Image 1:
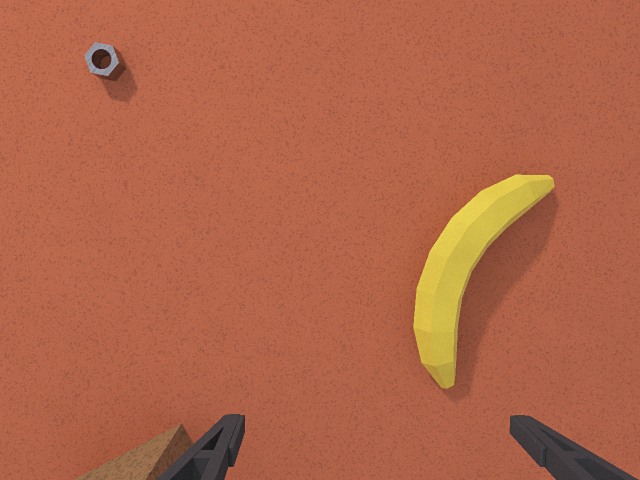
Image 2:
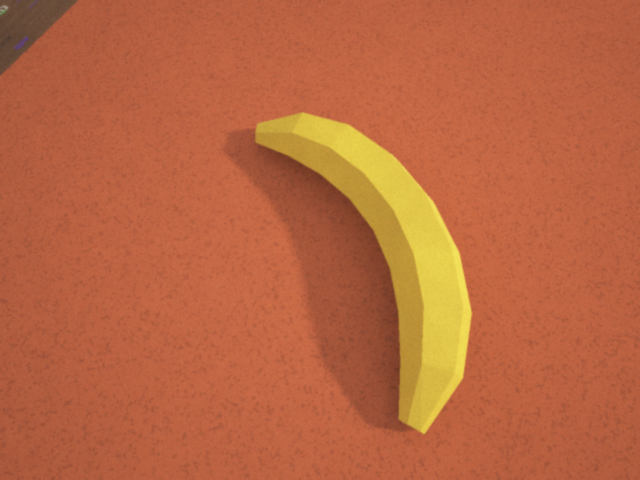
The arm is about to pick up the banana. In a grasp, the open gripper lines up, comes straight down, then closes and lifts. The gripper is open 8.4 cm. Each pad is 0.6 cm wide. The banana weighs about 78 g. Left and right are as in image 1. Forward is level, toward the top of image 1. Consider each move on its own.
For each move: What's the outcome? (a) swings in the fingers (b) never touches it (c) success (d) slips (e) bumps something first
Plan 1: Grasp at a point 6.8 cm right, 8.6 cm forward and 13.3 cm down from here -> e
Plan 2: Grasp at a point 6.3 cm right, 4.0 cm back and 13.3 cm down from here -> d
